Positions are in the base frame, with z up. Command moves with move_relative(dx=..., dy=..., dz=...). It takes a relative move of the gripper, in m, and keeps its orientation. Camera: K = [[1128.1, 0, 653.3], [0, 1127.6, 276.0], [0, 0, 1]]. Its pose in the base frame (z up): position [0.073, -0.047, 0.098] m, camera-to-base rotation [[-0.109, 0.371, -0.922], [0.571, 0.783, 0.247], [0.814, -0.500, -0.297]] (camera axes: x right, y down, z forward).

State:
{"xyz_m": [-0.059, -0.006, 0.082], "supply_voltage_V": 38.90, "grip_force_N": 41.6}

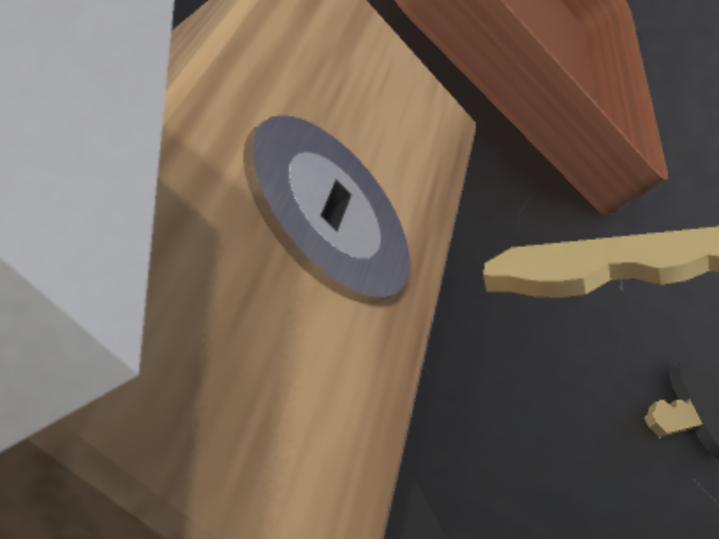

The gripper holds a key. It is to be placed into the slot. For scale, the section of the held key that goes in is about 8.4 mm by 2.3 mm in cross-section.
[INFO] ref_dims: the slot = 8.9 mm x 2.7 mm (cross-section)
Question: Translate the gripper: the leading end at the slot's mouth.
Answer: move_relative(dx=-0.001, dy=-0.017, dz=-0.010)
